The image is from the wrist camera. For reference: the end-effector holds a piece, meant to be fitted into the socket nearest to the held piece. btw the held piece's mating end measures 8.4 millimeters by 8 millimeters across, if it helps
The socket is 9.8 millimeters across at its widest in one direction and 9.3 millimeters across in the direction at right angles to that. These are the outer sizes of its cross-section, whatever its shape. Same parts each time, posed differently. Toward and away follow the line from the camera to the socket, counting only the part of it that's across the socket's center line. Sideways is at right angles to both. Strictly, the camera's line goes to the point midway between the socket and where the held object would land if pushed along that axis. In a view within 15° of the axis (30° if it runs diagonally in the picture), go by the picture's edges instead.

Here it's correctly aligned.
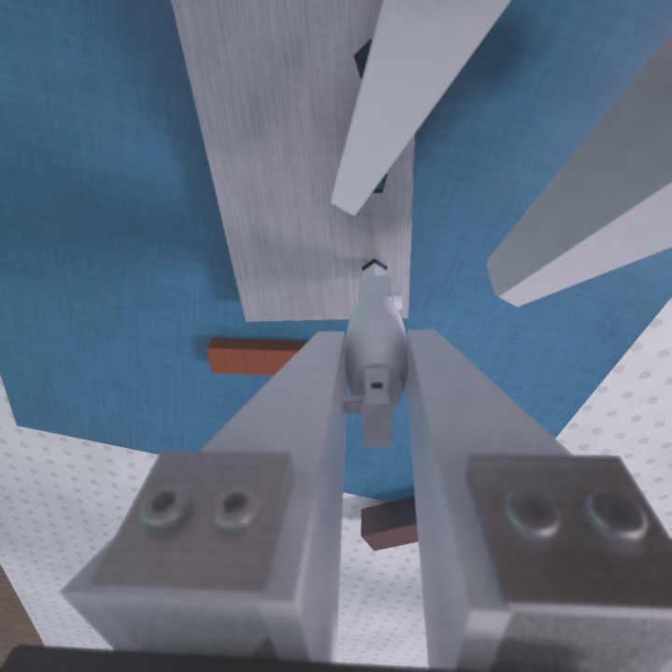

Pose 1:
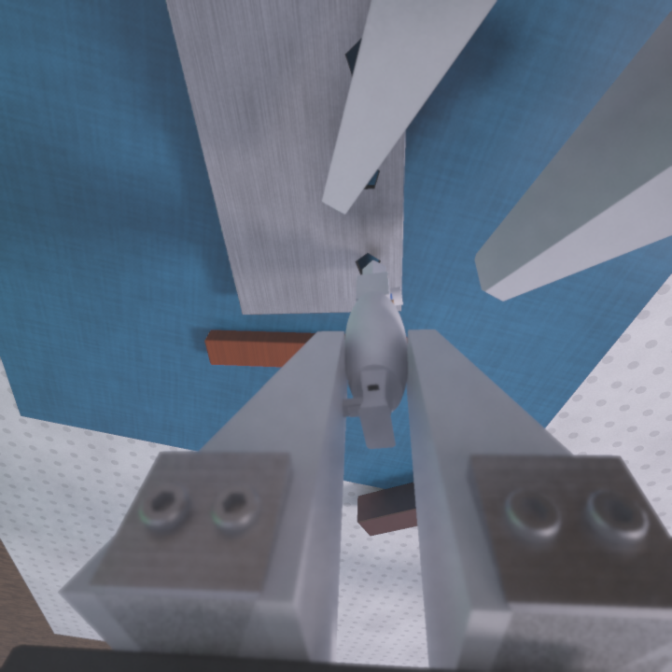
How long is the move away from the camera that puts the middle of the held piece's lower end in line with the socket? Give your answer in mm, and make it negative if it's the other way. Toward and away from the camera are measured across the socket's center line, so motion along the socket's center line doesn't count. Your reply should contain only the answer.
+1.1
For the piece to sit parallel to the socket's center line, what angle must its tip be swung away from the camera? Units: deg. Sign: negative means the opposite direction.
0
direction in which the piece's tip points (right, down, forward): [0.06, -0.58, 0.81]

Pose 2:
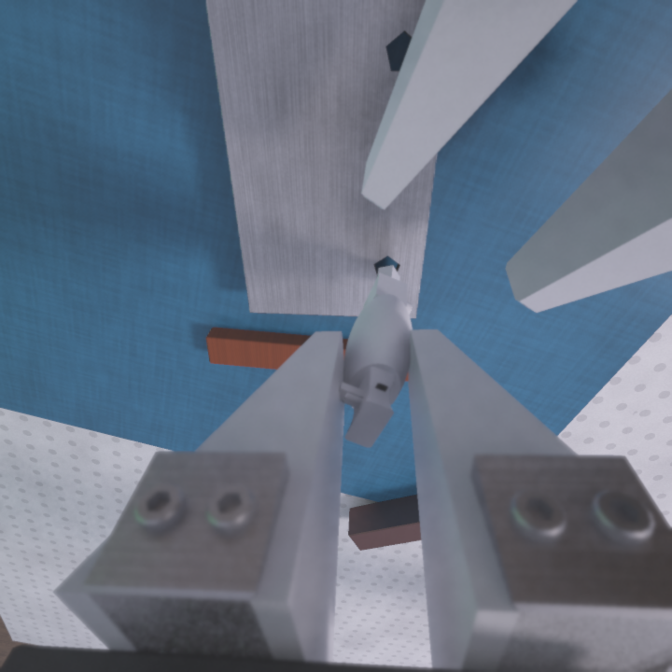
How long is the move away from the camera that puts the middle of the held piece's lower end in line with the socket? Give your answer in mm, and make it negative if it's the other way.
-1.8
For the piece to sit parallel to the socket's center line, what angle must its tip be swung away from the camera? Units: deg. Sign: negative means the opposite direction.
-1
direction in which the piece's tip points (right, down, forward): [0.16, -0.55, 0.82]

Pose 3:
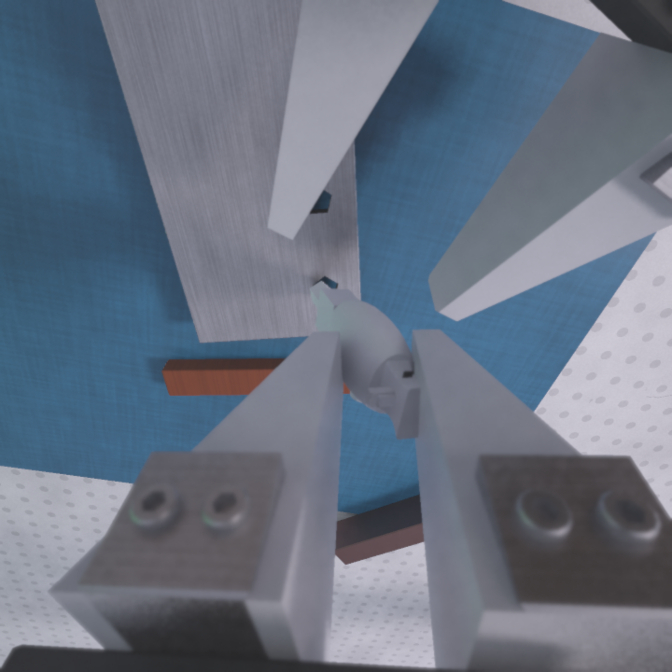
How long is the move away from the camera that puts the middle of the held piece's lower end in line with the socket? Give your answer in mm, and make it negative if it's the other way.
+0.2
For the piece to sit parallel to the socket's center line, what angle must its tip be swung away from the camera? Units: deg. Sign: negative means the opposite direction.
-7
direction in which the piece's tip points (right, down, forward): [-0.31, -0.44, 0.84]

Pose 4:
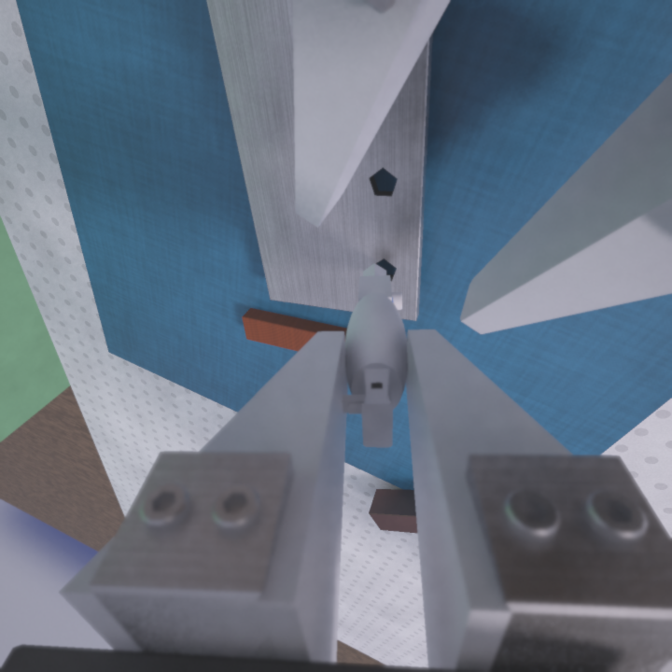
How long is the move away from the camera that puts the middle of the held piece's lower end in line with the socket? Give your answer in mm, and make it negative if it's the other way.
+0.6
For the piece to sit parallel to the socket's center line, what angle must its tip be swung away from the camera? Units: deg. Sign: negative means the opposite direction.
-11
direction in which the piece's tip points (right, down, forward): [0.07, -0.56, 0.82]

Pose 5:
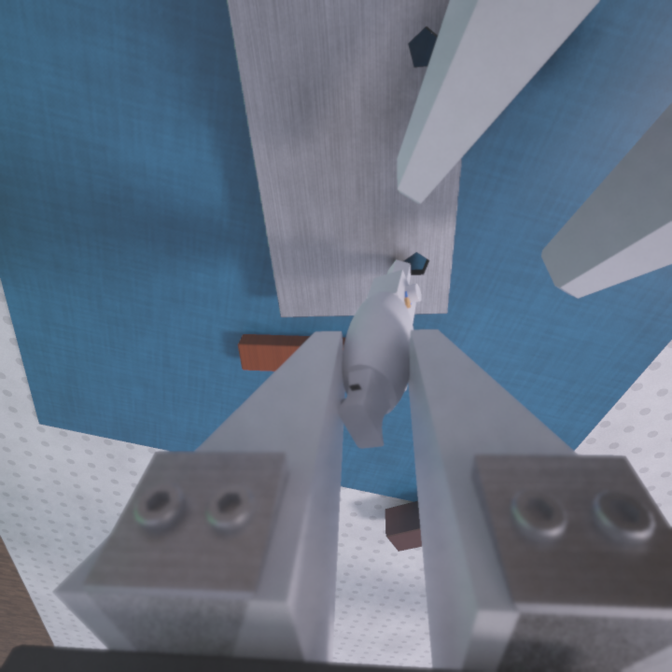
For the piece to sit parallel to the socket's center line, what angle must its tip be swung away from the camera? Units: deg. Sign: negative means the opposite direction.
0
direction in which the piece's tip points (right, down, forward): [0.24, -0.58, 0.78]

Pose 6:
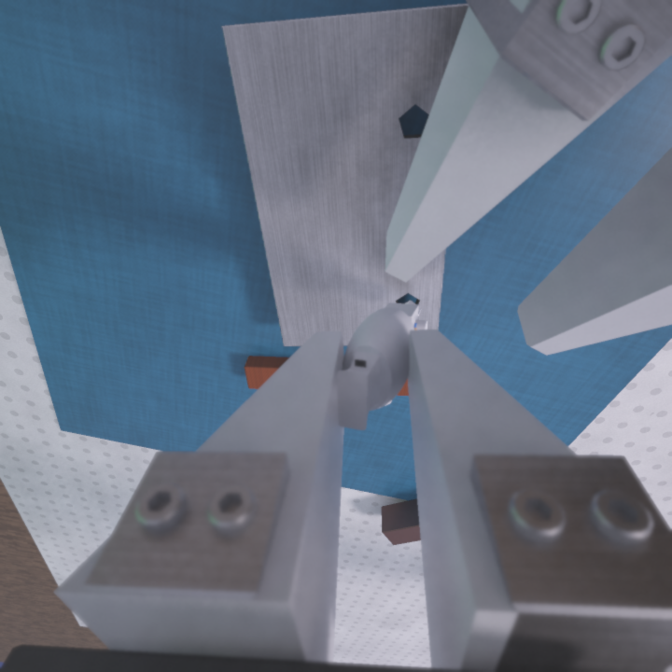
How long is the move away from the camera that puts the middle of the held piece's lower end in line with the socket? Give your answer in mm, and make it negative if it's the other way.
+2.8
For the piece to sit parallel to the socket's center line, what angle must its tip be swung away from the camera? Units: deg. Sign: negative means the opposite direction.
-21
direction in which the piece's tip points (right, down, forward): [0.32, -0.30, 0.90]

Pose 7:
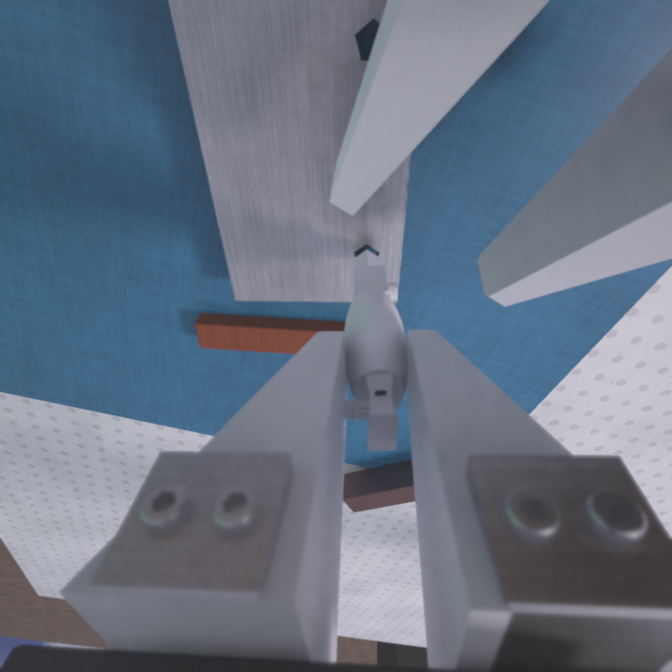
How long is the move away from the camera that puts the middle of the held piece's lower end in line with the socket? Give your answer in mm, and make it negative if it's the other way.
+1.6
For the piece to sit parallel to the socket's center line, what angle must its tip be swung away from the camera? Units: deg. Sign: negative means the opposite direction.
0
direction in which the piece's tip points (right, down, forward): [0.01, -0.65, 0.76]
